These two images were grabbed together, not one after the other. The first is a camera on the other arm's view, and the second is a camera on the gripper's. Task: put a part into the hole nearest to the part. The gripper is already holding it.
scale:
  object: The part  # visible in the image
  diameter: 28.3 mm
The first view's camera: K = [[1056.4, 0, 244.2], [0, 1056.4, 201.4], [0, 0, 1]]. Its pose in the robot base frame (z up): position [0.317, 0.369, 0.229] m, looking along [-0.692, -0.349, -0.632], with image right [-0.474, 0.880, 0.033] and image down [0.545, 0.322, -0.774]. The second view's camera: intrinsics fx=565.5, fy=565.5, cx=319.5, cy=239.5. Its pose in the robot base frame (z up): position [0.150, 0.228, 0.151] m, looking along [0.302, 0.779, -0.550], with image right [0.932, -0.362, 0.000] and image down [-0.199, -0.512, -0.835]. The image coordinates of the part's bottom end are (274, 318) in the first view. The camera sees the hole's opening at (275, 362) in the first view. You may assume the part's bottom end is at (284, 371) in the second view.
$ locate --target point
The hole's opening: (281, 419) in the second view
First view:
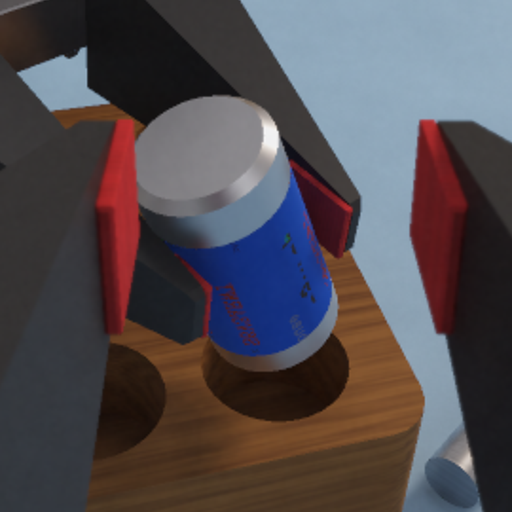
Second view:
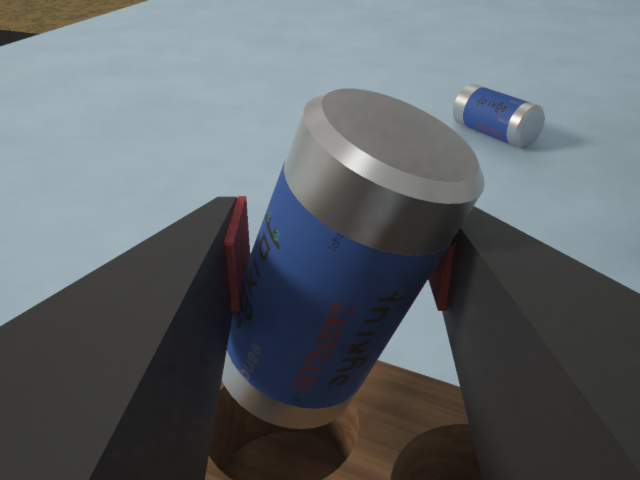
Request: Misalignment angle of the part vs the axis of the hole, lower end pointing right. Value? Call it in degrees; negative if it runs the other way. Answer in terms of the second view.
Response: -19
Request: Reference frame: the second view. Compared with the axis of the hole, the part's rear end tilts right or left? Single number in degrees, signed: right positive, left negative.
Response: 19
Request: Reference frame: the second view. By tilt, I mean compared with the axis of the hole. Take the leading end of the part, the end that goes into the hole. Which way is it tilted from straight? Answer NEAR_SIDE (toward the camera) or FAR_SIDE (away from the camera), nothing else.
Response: FAR_SIDE
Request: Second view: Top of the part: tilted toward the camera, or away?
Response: Toward
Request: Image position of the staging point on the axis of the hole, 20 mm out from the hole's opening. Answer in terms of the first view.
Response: (280, 298)
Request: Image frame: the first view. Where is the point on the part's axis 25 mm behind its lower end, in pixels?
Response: (243, 249)
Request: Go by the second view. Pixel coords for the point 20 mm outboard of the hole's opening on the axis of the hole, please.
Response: (277, 351)
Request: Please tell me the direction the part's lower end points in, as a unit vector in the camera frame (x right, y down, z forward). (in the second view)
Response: [-0.34, 0.75, 0.57]
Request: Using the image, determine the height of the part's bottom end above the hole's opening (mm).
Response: 14.7 mm
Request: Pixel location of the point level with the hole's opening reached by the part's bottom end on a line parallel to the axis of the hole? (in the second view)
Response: (286, 419)
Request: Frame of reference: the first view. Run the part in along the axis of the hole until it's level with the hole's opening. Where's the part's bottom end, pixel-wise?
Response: (271, 365)
